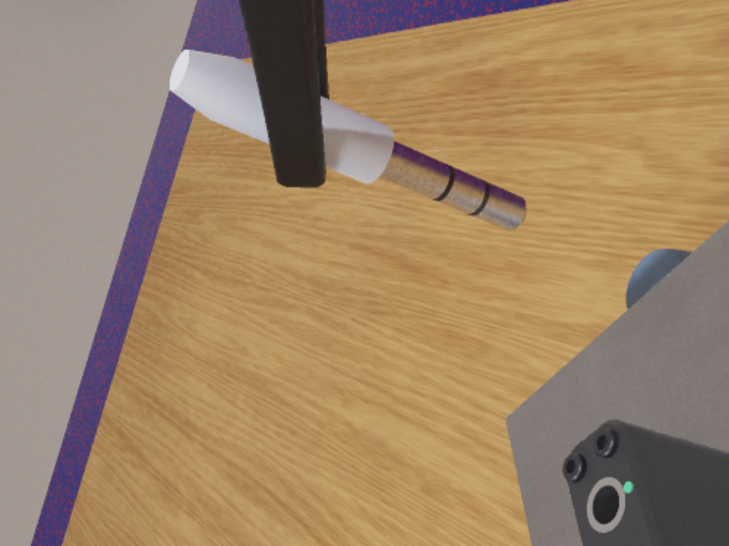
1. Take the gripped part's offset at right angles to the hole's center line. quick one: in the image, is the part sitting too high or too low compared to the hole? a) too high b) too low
a

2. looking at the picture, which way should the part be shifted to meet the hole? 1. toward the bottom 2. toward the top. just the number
1

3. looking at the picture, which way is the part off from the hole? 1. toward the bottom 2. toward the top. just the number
2

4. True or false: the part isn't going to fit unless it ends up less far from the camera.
True

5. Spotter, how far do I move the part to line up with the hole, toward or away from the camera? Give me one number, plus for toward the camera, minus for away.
+11 mm

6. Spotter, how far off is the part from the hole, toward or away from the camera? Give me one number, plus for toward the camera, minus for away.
-11 mm

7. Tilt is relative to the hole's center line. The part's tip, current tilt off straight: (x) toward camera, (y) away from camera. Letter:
y
